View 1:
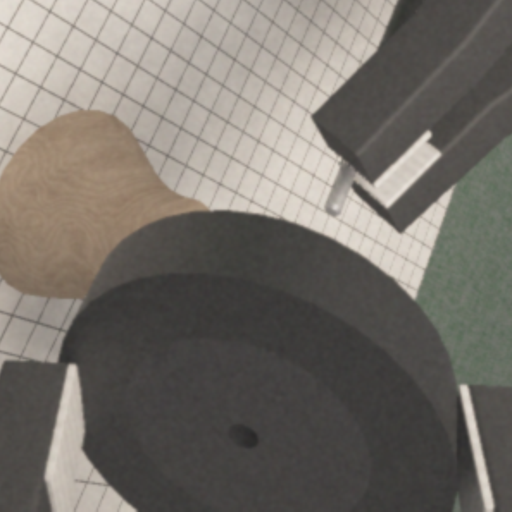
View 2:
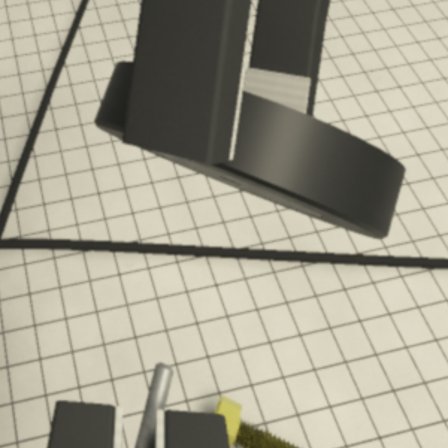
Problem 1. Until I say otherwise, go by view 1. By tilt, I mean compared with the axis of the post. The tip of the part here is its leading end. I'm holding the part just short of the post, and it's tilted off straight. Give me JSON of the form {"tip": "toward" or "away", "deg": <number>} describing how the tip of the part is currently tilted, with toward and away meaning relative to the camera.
{"tip": "away", "deg": 9}
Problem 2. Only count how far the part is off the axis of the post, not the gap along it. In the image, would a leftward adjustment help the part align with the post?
No
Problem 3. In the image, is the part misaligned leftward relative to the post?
Yes
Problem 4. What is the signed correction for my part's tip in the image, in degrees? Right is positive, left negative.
6°
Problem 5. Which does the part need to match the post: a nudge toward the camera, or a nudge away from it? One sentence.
It needs a nudge away from the camera.
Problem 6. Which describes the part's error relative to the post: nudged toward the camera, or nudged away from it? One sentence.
It's nudged toward the camera.
